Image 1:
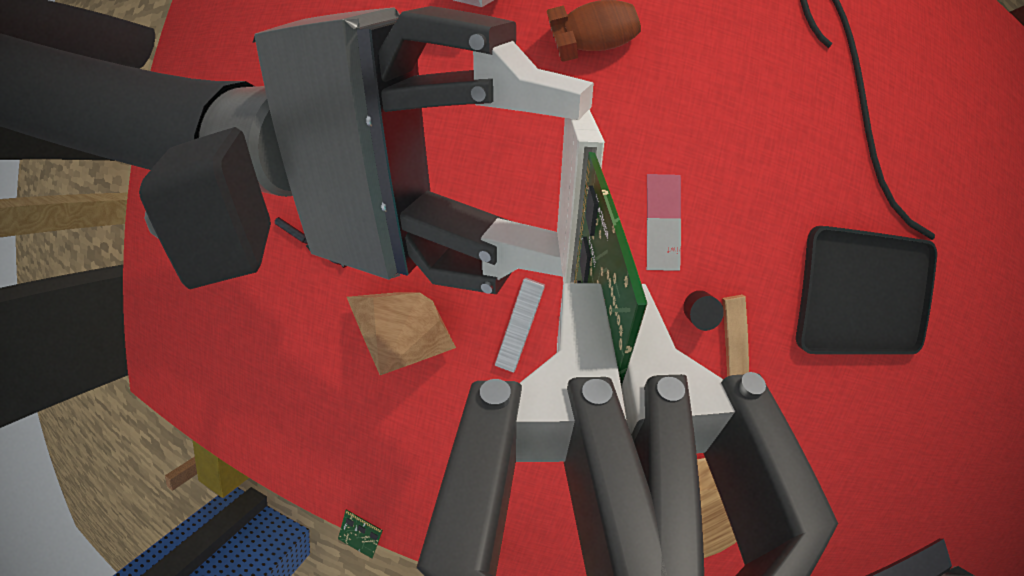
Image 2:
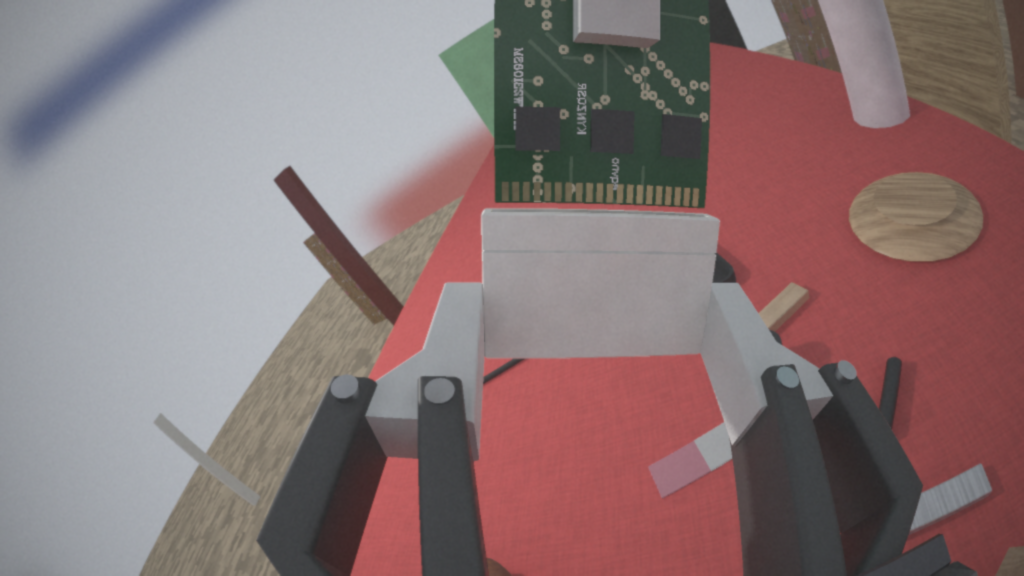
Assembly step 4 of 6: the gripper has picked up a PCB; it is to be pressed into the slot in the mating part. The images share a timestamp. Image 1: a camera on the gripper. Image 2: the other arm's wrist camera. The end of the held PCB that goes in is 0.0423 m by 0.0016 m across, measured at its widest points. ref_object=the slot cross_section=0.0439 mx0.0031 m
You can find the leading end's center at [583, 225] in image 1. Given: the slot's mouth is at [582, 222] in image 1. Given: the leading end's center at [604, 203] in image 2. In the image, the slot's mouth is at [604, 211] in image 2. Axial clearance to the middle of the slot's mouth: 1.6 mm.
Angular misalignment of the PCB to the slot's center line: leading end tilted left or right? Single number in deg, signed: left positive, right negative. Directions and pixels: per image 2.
0
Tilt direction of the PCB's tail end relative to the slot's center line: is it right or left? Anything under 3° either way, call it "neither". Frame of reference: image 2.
neither
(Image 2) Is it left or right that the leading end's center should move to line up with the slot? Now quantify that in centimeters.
0.0 cm
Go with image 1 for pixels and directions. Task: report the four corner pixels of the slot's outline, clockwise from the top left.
[584, 146], [597, 147], [580, 283], [569, 283]
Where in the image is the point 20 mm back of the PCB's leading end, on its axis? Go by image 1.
[594, 273]
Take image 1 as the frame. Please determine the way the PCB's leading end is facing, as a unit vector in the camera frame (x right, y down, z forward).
[0.01, -0.67, 0.75]
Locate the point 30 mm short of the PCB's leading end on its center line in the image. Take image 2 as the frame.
[607, 50]
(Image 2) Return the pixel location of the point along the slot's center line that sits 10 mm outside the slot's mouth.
[606, 160]
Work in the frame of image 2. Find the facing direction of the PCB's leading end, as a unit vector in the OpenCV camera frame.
[0.00, 0.95, 0.32]
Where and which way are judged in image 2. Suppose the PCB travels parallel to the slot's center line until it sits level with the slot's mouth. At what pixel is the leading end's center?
[604, 211]
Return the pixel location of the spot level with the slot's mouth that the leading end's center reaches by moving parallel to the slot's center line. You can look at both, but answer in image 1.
[582, 221]
